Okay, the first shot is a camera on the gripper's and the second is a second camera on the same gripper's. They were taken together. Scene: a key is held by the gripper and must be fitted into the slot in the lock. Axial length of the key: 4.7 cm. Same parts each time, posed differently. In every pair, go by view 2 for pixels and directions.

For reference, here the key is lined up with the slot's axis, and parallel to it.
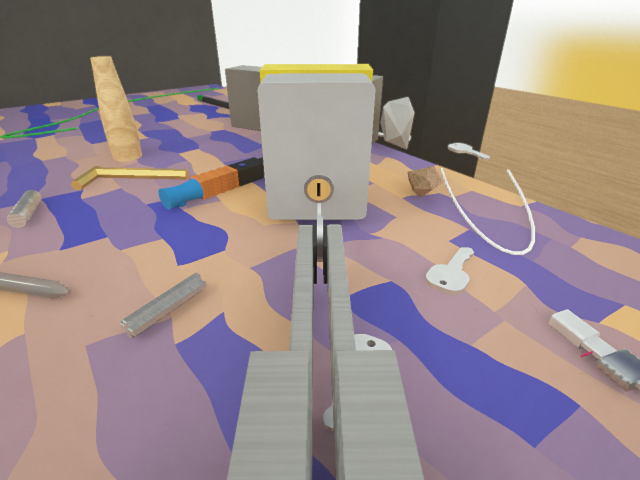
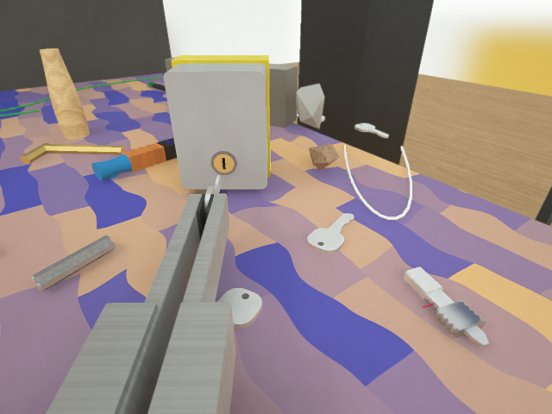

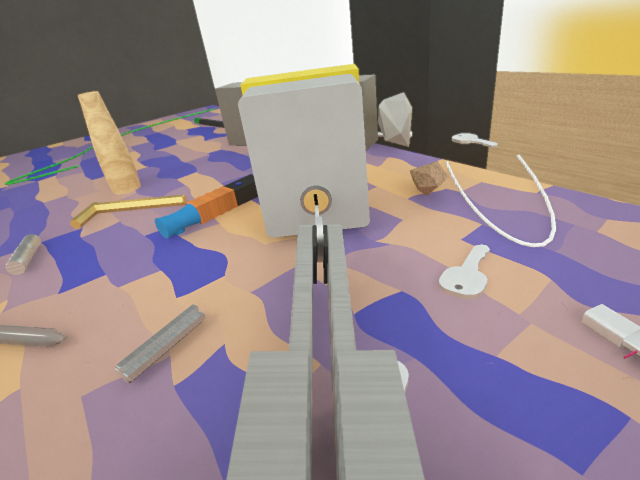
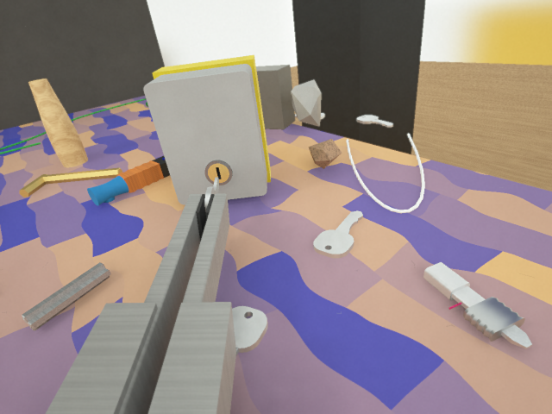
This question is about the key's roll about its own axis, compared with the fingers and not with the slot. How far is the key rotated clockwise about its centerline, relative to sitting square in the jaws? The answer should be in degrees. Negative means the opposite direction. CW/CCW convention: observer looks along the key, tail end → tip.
0
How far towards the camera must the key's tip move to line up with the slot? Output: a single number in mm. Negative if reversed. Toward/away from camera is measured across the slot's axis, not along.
1.5
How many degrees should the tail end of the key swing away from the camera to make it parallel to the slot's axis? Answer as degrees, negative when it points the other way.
2
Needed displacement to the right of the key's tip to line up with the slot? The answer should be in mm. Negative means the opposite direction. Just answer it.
-0.6
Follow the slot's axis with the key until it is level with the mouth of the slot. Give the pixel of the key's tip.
(218, 175)
